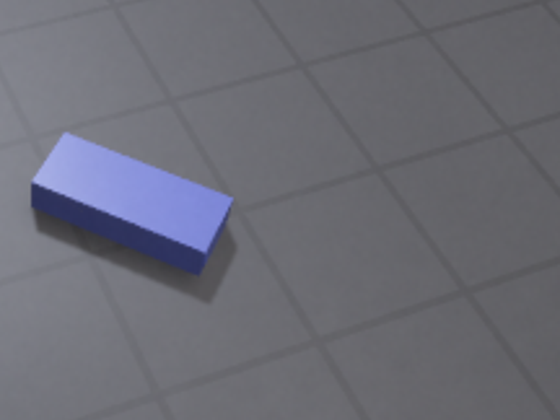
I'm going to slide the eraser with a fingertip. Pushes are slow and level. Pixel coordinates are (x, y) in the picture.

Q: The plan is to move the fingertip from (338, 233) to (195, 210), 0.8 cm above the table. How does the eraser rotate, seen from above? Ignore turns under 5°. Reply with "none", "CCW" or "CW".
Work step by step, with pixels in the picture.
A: In the picture, it goes mostly left.
The center of mass is at (130, 202).
The push's line passes through the center of mass.
Pushing left, through the center of mass, slides it with almost no turn.
Answer: none
